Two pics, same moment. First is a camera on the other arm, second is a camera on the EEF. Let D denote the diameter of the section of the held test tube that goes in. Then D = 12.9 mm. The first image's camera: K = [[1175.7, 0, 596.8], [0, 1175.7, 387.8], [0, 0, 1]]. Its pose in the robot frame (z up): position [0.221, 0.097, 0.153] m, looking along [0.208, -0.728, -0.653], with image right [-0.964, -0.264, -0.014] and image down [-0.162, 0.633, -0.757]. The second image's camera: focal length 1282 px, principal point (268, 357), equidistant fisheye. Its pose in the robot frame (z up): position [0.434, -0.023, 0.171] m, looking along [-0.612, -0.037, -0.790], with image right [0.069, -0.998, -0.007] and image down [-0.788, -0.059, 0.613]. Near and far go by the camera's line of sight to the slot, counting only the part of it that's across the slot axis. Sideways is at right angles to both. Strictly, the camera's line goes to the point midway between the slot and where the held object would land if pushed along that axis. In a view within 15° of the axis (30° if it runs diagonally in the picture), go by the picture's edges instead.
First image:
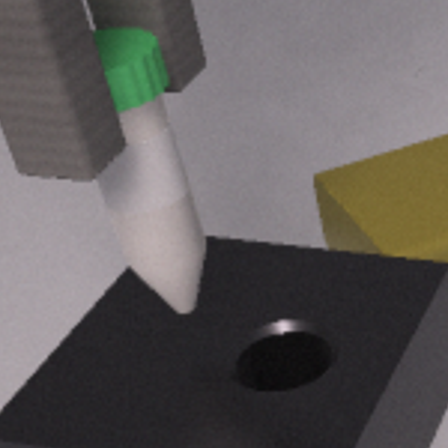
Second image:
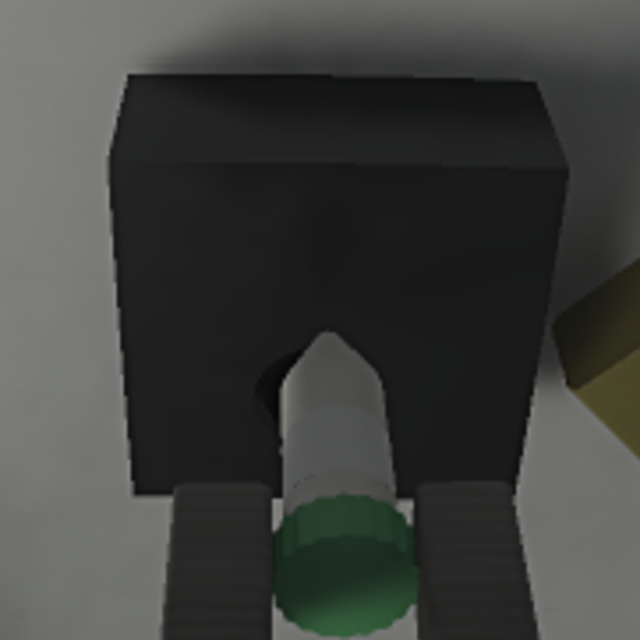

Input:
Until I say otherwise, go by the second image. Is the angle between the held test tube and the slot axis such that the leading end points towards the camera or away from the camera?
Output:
Away
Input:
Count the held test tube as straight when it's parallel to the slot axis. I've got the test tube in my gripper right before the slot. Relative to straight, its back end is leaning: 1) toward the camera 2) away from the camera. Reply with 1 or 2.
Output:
1
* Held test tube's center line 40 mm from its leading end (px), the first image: (112, 86)
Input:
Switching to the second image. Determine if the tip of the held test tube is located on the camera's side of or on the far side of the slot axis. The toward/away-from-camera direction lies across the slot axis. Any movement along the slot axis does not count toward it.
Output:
Camera's side
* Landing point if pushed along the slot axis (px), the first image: (195, 342)
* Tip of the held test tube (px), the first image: (185, 307)
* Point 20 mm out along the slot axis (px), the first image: (259, 257)
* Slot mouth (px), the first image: (283, 354)
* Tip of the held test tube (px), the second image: (327, 341)
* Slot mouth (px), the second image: (319, 399)
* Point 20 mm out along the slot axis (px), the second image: (322, 494)
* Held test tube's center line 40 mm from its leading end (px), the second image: (343, 551)
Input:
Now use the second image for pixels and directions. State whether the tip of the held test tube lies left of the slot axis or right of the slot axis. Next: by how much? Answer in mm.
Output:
Right, 2 mm
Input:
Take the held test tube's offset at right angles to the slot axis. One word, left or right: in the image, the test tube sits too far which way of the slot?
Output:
right
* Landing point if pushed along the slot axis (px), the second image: (326, 309)
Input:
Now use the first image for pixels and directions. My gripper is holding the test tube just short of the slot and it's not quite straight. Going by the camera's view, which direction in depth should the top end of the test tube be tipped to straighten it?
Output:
Toward the camera
